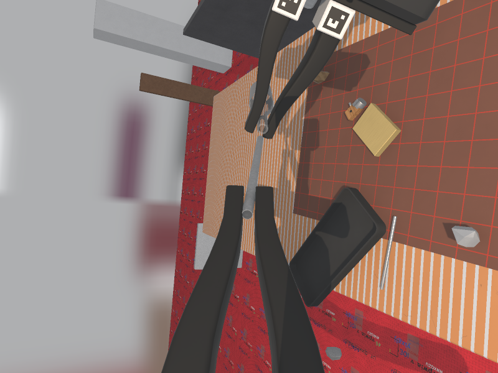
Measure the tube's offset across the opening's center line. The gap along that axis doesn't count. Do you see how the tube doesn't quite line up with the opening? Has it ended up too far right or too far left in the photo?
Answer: It's ended up too far left.
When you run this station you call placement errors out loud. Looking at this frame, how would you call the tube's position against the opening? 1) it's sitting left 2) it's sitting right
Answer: 1
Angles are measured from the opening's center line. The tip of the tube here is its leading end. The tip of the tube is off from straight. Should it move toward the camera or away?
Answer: toward
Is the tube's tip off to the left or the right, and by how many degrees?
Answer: The right, 3.2°
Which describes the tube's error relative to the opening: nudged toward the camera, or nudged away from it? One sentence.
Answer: It's nudged away from the camera.
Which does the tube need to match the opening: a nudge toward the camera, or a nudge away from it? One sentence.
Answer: It needs a nudge toward the camera.
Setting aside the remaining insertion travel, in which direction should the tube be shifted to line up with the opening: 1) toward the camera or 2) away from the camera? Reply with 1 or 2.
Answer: 1
